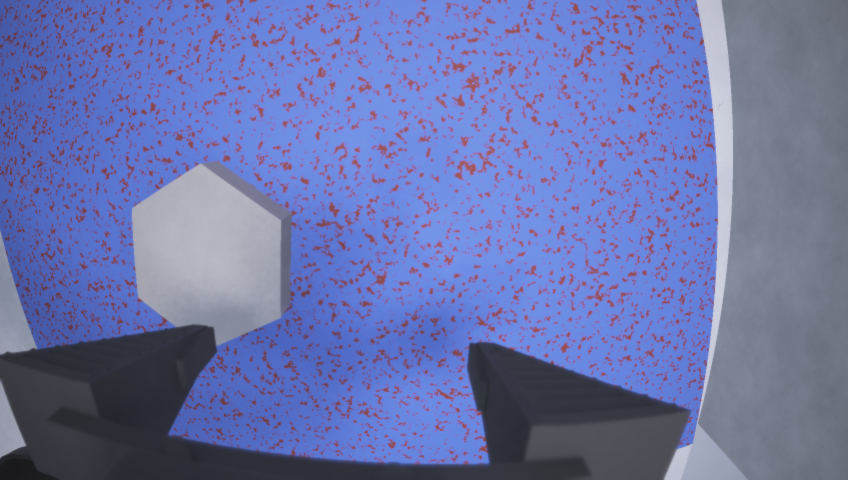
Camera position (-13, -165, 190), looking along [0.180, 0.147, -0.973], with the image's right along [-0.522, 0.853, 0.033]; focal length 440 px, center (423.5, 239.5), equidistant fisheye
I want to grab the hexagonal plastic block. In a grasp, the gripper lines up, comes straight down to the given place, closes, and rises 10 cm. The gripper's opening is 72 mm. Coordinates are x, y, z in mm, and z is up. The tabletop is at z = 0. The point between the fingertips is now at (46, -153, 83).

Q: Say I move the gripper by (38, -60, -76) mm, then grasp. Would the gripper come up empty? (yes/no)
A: yes

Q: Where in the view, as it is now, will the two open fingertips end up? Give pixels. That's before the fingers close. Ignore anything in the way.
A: (151, 267) and (286, 277)
